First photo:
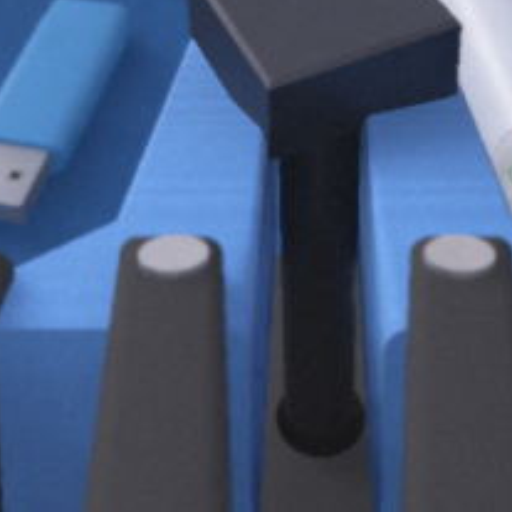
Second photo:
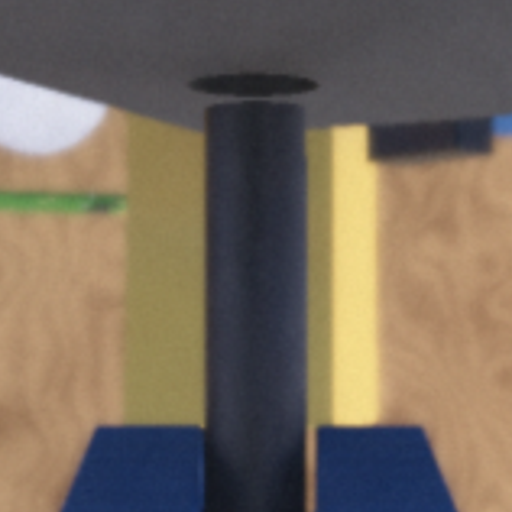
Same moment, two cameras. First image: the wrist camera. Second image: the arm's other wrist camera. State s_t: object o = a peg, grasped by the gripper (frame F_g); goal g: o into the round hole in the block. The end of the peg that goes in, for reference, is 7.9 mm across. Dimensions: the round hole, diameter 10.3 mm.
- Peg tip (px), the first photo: (318, 404)
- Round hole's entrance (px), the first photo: (320, 415)
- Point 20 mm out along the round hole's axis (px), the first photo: (321, 299)
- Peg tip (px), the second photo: (255, 109)
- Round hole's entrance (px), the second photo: (252, 85)
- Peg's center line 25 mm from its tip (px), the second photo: (255, 435)
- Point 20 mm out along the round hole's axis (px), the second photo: (252, 344)
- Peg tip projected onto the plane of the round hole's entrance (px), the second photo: (256, 85)
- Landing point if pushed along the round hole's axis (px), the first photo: (318, 414)
